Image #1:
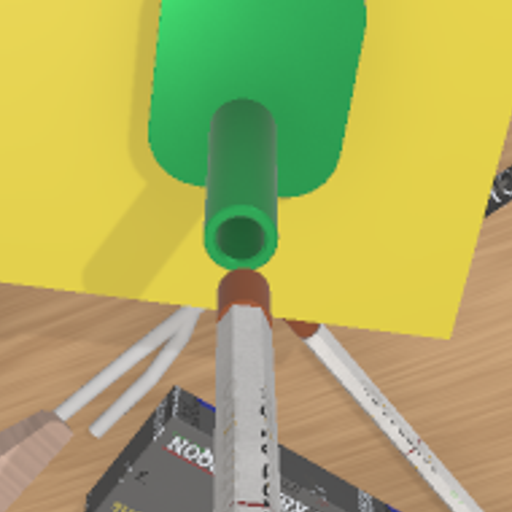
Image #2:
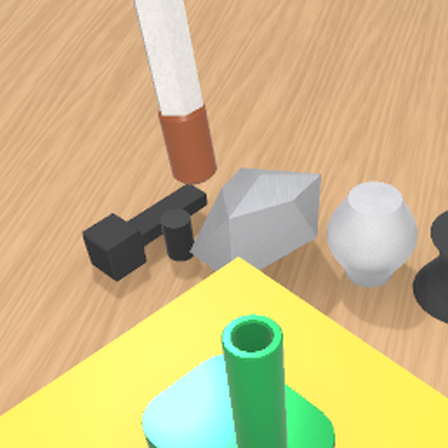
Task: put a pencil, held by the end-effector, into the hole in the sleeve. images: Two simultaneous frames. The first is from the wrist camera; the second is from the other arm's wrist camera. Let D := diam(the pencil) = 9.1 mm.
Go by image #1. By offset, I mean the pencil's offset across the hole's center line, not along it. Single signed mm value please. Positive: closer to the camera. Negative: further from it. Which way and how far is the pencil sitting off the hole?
12.1
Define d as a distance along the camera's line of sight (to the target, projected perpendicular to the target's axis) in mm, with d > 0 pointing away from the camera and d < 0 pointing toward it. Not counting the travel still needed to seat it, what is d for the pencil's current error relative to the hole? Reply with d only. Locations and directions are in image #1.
-12.1
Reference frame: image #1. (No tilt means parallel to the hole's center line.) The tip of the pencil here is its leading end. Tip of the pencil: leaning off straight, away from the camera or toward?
Away
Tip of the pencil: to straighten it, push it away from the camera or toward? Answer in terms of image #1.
Toward
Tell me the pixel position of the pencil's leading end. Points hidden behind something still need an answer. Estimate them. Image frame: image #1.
[243, 290]
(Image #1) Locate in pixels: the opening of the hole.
[240, 240]
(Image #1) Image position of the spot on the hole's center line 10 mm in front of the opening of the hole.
[240, 265]
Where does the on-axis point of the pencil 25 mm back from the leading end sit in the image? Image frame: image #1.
[244, 357]
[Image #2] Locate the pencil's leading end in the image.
[195, 175]
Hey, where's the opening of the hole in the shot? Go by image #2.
[251, 335]
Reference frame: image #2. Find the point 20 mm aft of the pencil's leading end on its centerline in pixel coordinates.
[174, 76]
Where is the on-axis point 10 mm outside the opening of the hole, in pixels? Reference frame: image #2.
[249, 306]
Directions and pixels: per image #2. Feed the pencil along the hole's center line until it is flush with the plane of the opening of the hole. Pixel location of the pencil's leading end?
[216, 312]
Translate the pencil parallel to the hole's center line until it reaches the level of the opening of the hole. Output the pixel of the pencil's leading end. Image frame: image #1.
[245, 184]
